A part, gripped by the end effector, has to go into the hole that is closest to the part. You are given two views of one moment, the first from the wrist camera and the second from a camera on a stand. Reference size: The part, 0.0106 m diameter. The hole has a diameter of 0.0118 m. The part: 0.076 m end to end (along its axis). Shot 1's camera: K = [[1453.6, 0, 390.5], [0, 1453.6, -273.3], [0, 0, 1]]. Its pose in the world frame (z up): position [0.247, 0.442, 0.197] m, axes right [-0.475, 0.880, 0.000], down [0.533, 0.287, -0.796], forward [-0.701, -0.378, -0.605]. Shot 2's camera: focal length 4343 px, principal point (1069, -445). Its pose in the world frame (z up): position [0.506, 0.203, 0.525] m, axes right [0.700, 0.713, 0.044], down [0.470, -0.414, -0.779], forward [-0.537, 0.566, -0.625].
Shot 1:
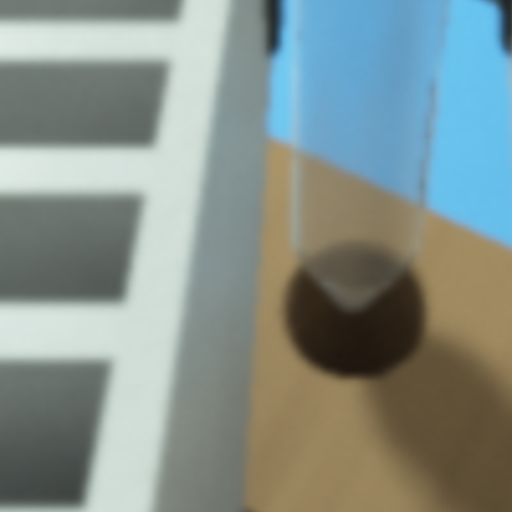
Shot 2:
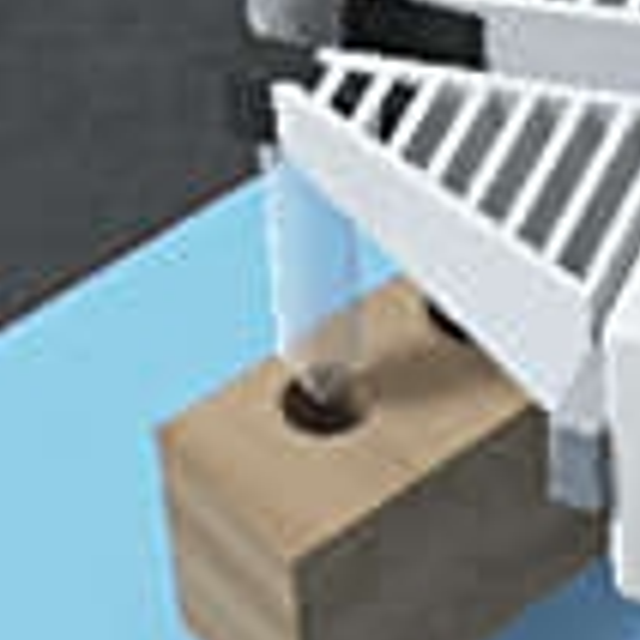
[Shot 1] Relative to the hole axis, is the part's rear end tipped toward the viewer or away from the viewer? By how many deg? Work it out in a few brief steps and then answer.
If it were straight, the part would be seen about 31° from end-on
It's seen about 32° from end-on
Its rear end leans 32 - 31 = 1° away from the viewer, so its bottom points toward the viewer
Answer: 1 degree away

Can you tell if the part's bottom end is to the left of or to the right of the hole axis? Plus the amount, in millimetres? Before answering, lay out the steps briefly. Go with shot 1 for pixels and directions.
Bottom at (352, 296), hole at (356, 308)
Gap along the axis ≈ 1.4 mm
Pushed straight in, it lands at (352, 305)
Its miss has a component of 4.1 px to the left
Scale that way ≈ 11.9 px/mm
Offset = 4.1 / 11.9 = 0.3 mm
Answer: 0.3 mm left

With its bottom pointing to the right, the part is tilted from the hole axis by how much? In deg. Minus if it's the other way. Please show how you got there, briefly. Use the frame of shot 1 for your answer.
Bottom at (352, 296)
30 mm back along its center line: (367, 57)
If it were straight, that would be at (345, 60)
The difference has a component of 22.4 px to the right
At about 14.04 px/mm, that's 22.4 / 14.04 = 1.6 mm
Its rear end leans asin(1.6 / 30) = 3° that way, so its bottom points to the left
Answer: -3

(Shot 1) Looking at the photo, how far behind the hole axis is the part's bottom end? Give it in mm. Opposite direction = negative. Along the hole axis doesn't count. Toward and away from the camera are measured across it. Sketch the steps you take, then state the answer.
Shot 1: bottom at (352, 296), hole at (356, 308)
Shot 2: bottom at (324, 392), hole at (328, 398)
Let g be the gap along the axis, d the offset away from shot 1's camera, and s the offset to the right in shot 1
s ≈ -0.3 mm
In shot 1 it looks 1.0 mm out along the axis: 0.51 g + 0.86 d = 1.0
In shot 2 it looks -0.5 mm across the axis (right is positive): -0.9 d + 0.44 s = -0.5
Solving: g = 1.3 mm, d = 0.4 mm
Answer: 0.4
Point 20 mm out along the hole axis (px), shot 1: (353, 162)
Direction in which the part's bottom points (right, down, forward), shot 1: [-0.05, 0.80, 0.60]
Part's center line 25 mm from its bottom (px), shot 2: (314, 253)
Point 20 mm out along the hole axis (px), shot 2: (318, 294)
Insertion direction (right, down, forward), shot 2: [-0.04, 0.78, 0.63]
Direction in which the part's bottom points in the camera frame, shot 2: [-0.05, 0.81, 0.58]
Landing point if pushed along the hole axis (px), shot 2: (325, 399)
